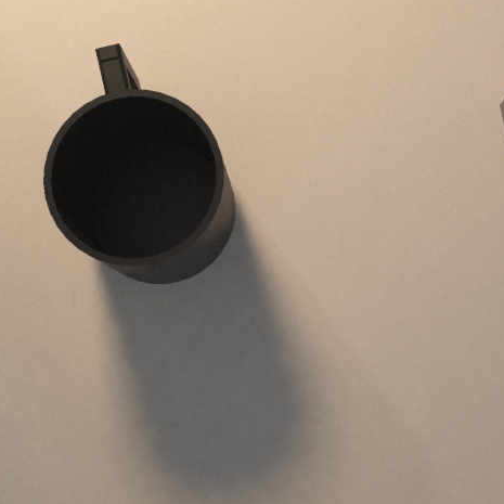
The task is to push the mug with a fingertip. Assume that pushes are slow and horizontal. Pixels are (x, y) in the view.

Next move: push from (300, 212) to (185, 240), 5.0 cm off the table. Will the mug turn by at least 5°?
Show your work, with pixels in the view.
In the view, it goes mostly left.
The center of mass is at (148, 186). Projected to the push's height, it's at (145, 182).
The push's line passes below the center of mass.
Pushing left, below the center of mass, turns it clockwise.
Answer: Yes
